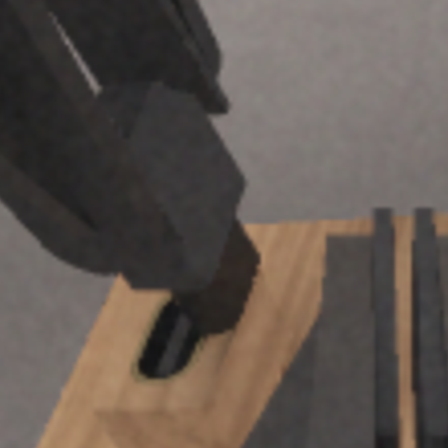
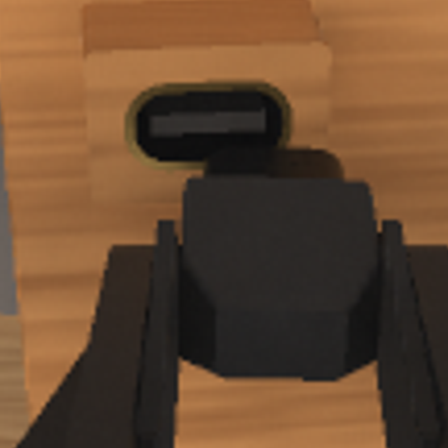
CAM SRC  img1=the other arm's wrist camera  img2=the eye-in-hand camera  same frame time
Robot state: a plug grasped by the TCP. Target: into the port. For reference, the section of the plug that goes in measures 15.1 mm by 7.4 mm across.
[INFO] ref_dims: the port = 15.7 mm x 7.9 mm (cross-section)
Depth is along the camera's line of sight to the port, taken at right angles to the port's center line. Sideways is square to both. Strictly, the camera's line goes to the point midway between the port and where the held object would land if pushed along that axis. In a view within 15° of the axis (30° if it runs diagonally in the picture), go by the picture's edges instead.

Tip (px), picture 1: x=227, y=290
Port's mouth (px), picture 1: x=175, y=334
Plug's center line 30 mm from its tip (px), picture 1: x=126, y=139
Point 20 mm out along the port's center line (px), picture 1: x=115, y=226
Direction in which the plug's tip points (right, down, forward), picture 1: [0.34, 0.59, 0.74]
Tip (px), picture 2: x=273, y=177
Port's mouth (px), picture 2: x=208, y=126
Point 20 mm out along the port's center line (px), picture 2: x=228, y=216
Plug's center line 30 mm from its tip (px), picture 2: x=279, y=323
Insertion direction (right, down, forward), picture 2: [-0.11, -0.54, 0.84]
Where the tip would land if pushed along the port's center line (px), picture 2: x=272, y=173
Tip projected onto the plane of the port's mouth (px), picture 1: x=230, y=295
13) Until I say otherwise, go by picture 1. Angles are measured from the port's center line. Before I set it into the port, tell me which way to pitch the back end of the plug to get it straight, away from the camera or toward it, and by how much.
Away from the camera by 4°
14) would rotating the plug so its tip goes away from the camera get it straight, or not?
no
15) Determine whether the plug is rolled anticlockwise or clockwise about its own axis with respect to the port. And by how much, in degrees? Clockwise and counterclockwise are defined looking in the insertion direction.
Clockwise, 2 degrees
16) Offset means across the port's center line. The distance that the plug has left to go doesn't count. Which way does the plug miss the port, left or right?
right
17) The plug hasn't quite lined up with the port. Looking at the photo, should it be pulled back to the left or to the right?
It should be pulled back to the left.
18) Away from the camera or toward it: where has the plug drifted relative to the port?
Away from it
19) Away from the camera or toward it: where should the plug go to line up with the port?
Toward it
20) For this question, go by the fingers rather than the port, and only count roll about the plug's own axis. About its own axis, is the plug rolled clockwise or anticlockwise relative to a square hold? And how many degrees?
Clockwise, 2 degrees
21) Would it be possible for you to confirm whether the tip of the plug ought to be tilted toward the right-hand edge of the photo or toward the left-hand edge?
It ought to be tilted toward the left-hand edge.
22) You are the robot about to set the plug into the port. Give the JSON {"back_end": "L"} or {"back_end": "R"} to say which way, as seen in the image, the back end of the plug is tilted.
{"back_end": "L"}
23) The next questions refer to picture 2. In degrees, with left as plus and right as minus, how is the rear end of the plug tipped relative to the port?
+6°
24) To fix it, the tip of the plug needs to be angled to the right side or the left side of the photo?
It needs to be angled to the left side.
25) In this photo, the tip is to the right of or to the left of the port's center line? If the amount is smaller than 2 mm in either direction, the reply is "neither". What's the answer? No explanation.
Right
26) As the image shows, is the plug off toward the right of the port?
Yes
